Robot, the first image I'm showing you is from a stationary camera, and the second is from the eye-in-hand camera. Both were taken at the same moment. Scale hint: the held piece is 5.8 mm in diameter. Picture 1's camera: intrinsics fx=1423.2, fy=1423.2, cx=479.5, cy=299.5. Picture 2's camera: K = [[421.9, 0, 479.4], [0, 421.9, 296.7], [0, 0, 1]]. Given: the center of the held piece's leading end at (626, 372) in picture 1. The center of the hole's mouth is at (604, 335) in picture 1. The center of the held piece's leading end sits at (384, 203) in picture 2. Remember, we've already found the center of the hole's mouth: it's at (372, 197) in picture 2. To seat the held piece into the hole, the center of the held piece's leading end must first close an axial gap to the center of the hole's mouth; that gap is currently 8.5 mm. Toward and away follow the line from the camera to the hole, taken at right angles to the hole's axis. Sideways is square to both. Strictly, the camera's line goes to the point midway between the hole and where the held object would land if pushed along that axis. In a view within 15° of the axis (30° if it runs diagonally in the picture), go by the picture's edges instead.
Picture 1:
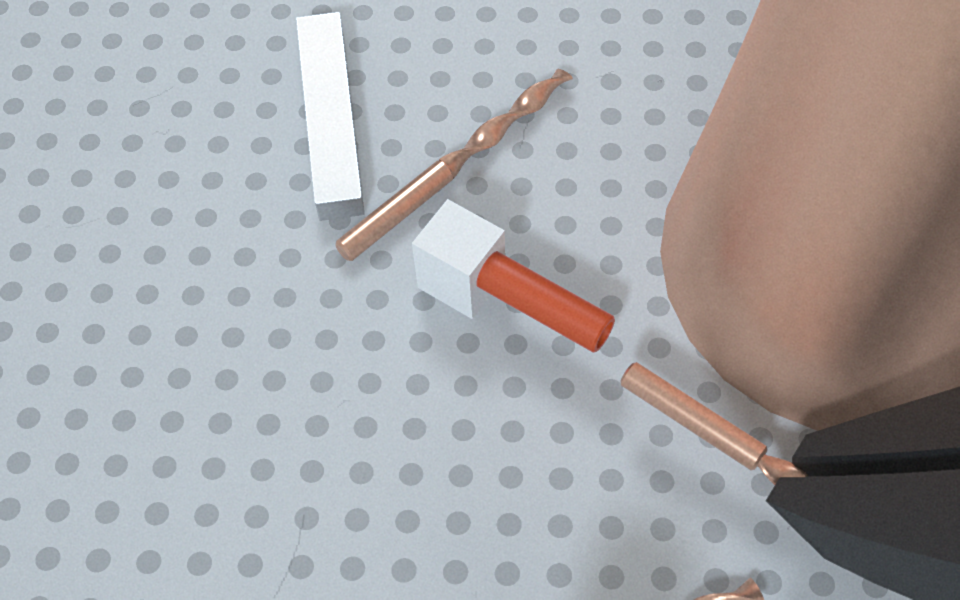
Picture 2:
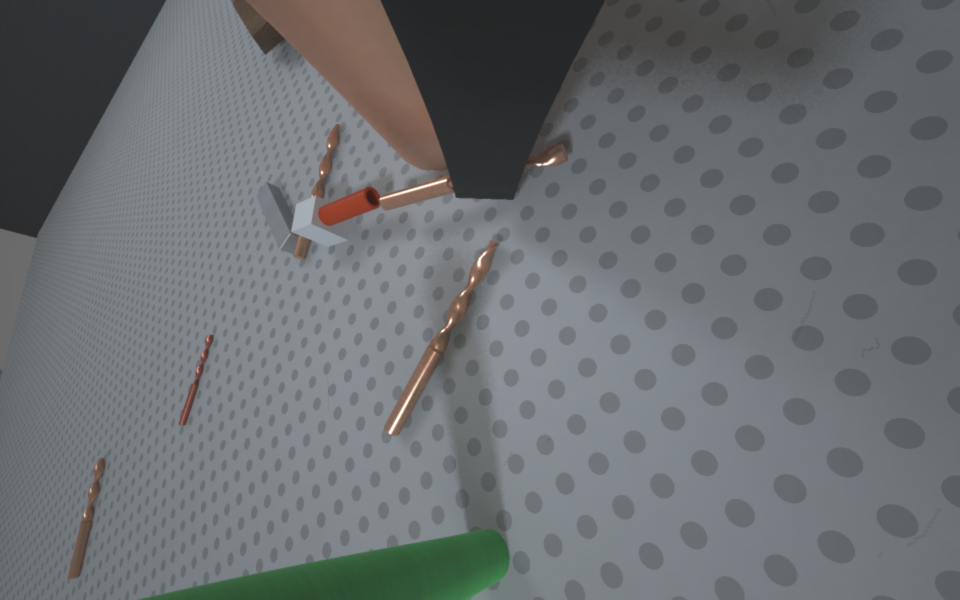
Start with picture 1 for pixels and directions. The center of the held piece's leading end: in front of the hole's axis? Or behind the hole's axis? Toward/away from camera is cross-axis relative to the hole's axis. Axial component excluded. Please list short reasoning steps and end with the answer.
Picture 1: leading end at (626, 372), hole at (604, 335)
Picture 2: leading end at (384, 203), hole at (372, 197)
Let g be the gap along the axis, d the offset away from picture 1's camera, and s the offset downward in picture 1
s ≈ 4.4 mm
In picture 1 it looks 7.5 mm out along the axis: 0.98 g + 0.22 d = 7.5
In picture 2 it looks 2.9 mm out along the axis: 0.71 g + 0.67 d - 0.19 s = 2.9
Solving: g = 8.4 mm, d = -3.3 mm
So: In front
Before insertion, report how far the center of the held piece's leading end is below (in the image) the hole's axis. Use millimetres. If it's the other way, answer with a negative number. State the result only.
4.4
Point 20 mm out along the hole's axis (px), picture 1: (689, 382)
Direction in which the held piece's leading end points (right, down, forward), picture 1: [-0.80, -0.53, 0.27]
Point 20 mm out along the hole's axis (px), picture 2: (410, 182)
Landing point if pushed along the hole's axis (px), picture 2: (368, 208)
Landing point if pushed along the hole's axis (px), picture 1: (591, 352)
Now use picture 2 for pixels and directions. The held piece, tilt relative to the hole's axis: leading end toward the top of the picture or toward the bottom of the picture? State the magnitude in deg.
Up, 4 degrees
